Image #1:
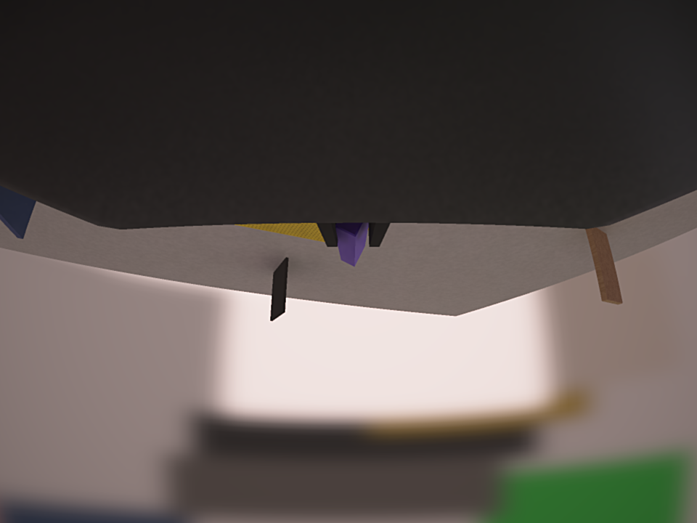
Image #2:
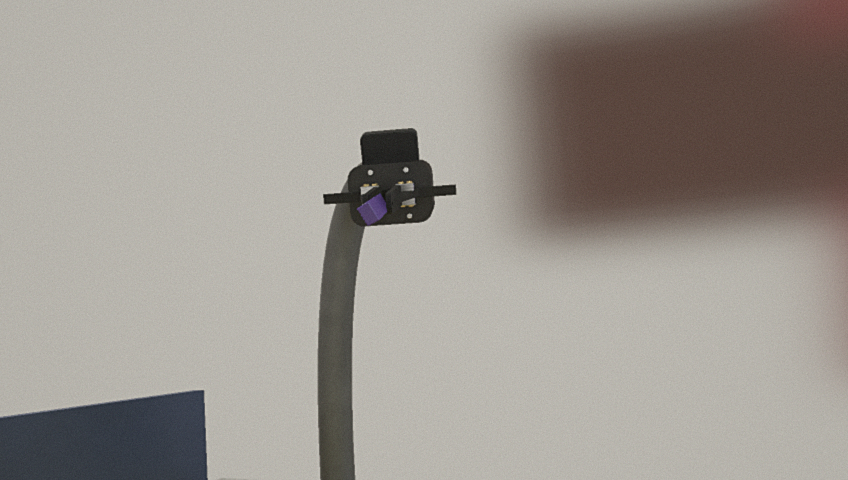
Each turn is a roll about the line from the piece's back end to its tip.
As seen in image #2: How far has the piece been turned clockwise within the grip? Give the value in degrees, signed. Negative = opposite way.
-26.9
